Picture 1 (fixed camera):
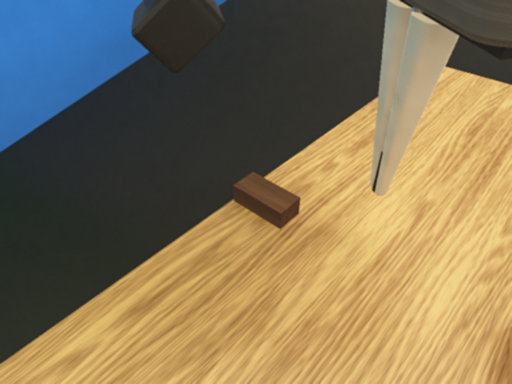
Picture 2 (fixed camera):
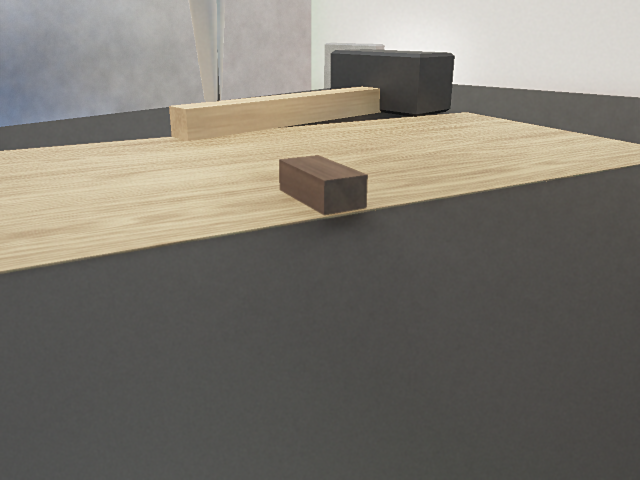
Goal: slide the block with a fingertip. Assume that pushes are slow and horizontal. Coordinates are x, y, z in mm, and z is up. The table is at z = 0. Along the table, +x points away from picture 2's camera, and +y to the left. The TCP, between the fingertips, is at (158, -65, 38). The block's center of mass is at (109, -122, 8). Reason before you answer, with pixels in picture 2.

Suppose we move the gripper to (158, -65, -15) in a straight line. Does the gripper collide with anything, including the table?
Path of the gripper's tip: (213, 100) to (219, 198)
Height above the table: 38 mm to -15 mm
After 40 mm, a finger hits the table at (222, 174).
Answer: Yes
